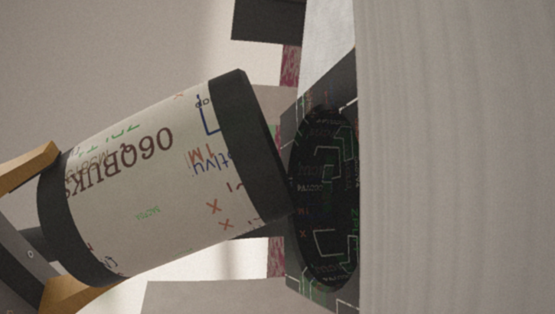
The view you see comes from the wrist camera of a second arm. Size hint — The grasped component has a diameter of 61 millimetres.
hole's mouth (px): [316, 198]
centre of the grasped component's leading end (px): [270, 138]
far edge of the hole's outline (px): [287, 191]
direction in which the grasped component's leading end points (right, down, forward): [0.92, -0.38, 0.10]
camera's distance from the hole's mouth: 12.0 cm
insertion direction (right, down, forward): [0.92, 0.01, 0.39]
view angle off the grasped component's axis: 89 degrees
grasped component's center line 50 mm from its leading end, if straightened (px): [142, 134]
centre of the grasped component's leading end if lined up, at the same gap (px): [281, 199]
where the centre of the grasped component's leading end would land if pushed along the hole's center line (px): [302, 140]
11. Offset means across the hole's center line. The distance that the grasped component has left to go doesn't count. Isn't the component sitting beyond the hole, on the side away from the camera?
Yes
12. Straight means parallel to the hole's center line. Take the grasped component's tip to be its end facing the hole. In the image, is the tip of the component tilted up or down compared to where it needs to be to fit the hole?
up
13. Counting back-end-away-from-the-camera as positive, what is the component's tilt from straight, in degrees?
17 degrees
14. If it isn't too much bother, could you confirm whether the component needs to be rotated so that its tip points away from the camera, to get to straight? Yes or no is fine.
Yes
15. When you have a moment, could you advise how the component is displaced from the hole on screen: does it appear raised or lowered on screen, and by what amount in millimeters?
Raised, 22.5 mm
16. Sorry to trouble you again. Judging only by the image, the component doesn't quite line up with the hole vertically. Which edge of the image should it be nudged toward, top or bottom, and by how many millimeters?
Bottom, 22.5 mm
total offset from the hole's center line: 26.9 mm
